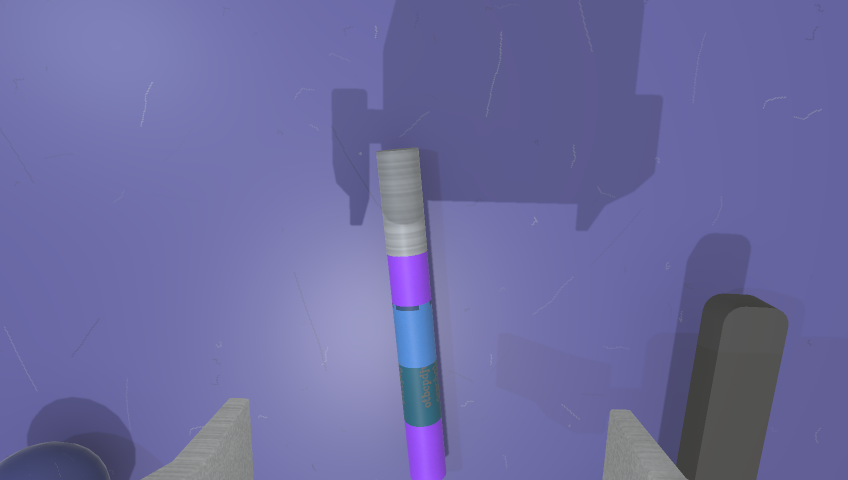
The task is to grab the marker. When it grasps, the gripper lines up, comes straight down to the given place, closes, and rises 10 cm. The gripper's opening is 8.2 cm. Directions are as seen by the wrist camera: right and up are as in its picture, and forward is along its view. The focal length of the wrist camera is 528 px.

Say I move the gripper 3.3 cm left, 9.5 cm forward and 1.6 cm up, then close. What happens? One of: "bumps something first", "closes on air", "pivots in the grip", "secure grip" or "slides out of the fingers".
secure grip

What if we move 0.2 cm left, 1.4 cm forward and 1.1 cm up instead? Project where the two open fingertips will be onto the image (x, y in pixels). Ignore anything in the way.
[261, 379] and [578, 388]

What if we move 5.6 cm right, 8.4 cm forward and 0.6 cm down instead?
[463, 374] and [673, 380]

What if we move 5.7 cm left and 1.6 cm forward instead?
[55, 418] and [364, 428]
